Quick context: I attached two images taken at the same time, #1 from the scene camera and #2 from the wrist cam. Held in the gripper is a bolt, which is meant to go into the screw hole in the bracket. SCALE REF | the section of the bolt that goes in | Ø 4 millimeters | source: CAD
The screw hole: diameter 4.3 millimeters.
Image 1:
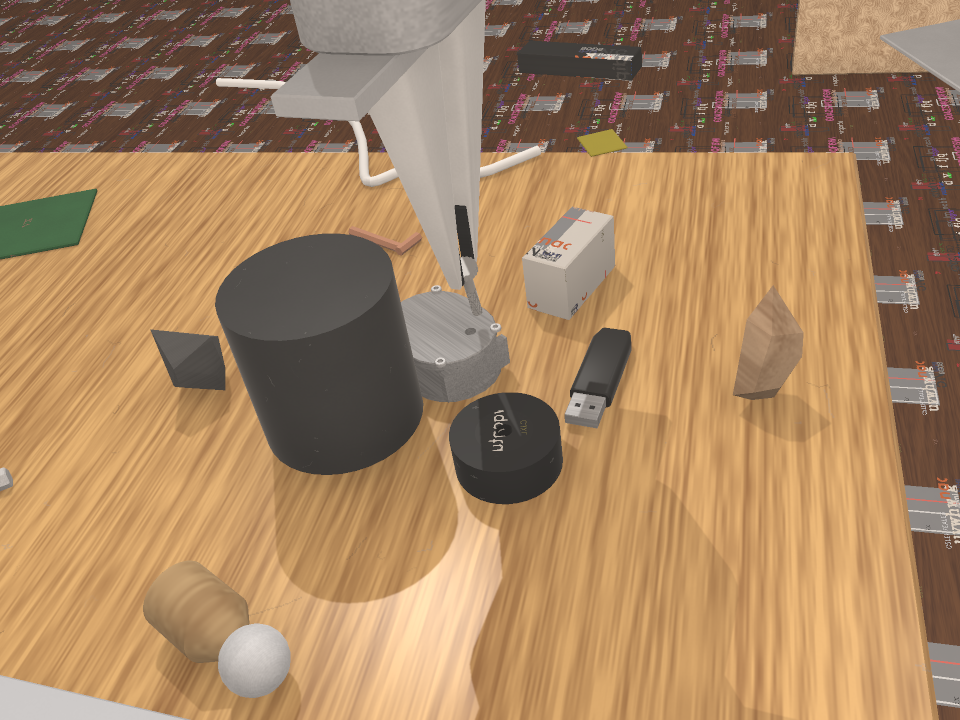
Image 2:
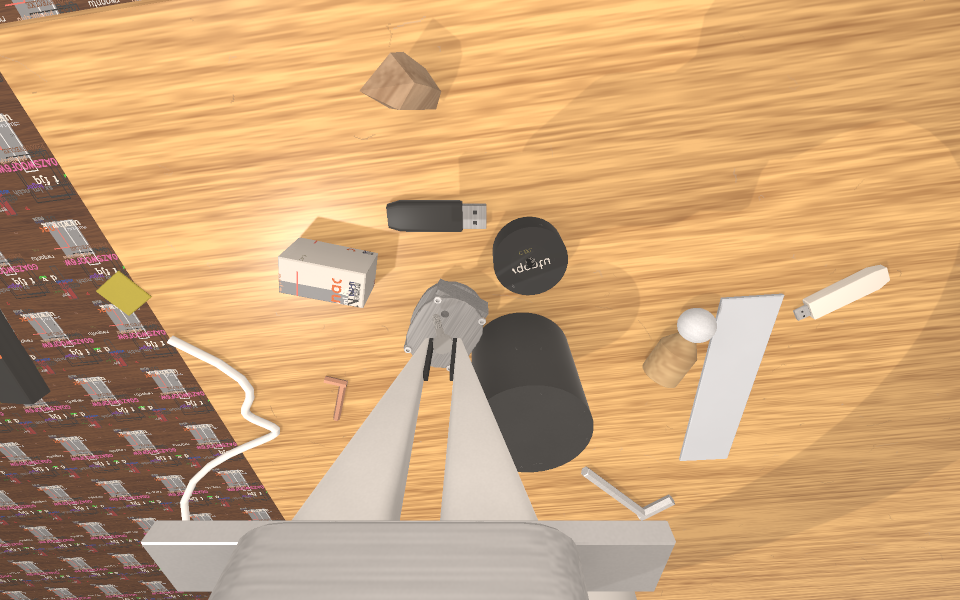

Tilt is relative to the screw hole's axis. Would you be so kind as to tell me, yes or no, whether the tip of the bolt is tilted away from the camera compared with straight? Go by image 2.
Yes
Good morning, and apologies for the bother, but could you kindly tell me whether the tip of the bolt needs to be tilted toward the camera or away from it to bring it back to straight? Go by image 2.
Toward
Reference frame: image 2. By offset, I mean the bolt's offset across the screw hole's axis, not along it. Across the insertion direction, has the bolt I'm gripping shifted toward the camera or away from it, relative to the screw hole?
It has shifted toward the camera.
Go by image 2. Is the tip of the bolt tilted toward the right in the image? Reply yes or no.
no
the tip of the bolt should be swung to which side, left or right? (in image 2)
right
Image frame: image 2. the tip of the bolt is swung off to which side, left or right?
left
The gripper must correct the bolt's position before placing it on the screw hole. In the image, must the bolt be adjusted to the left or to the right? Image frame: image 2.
To the right
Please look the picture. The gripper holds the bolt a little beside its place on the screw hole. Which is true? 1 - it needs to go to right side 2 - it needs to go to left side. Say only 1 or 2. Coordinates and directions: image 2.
1
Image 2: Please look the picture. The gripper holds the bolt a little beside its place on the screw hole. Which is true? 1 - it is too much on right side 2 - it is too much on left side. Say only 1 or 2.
2
